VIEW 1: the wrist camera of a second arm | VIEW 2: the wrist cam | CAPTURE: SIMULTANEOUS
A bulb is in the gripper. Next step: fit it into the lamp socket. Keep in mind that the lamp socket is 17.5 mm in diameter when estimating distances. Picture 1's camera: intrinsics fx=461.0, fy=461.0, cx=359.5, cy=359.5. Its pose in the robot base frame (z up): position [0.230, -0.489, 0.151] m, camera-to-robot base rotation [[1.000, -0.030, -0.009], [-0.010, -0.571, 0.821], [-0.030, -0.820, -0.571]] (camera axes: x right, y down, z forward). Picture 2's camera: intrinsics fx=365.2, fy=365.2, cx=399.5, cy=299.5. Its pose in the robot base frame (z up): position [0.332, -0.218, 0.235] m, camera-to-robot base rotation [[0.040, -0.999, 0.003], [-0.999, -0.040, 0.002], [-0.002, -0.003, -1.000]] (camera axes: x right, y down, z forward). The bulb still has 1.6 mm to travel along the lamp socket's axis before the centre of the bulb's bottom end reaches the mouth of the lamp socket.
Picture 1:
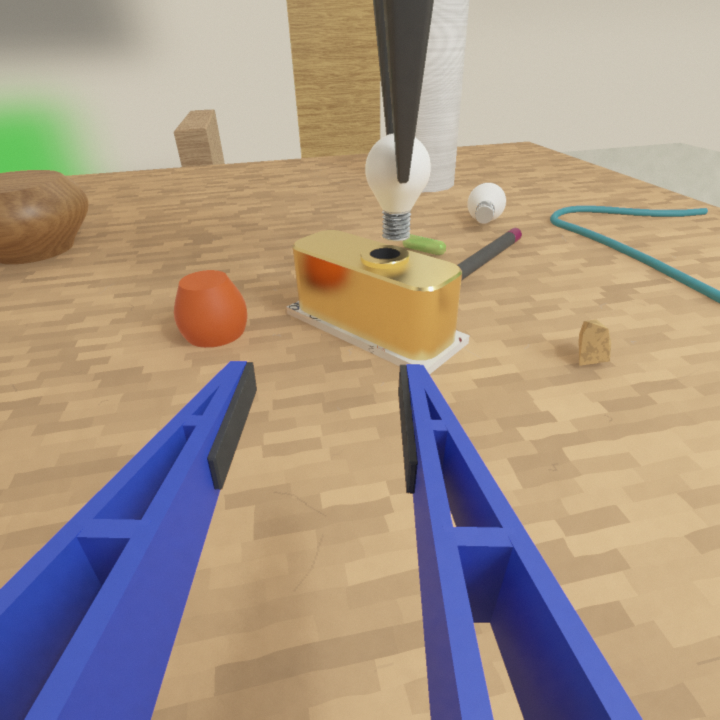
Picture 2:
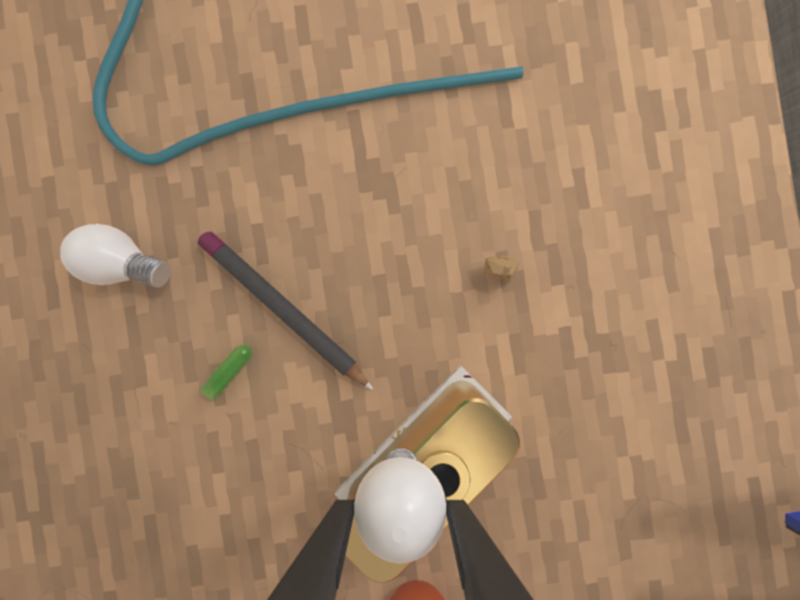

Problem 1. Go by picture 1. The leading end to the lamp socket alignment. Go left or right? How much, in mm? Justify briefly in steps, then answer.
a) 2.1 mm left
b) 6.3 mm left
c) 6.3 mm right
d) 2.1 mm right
Leading end at (395, 236), lamp socket at (384, 253)
Gap along the axis ≈ 1.6 mm
Pushed straight in, it lands at (395, 239)
Its miss has a component of 10.9 px right
Scale that way ≈ 1.73 px/mm
Offset = 10.9 / 1.73 = 6.3 mm
=> b
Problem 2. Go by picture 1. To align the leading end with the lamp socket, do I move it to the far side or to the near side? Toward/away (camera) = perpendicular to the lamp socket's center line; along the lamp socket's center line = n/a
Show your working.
Picture 1: leading end at (395, 236), lamp socket at (384, 253)
Picture 2: leading end at (401, 464), lamp socket at (443, 480)
Let g be the gap along the axis, d the offset away from picture 1's camera, and s the offset to the right in picture 1
s ≈ 6.3 mm
In picture 1 it looks 9.6 mm out along the axis: 0.93 g + 0.37 d = 9.6
In picture 2 it looks -18.5 mm across the axis (right is positive): -0.94 d + 0.33 s = -18.5
Solving: g = 1.6 mm, d = 21.9 mm
=> near side
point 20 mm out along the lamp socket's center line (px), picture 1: (384, 218)
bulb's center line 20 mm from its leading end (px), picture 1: (396, 202)
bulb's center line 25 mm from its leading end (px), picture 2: (400, 490)
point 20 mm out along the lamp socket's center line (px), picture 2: (448, 502)
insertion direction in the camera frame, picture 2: [0.00, 0.00, 1.00]
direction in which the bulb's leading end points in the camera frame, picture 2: [0.01, 0.02, 1.00]
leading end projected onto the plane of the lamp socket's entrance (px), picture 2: (401, 463)
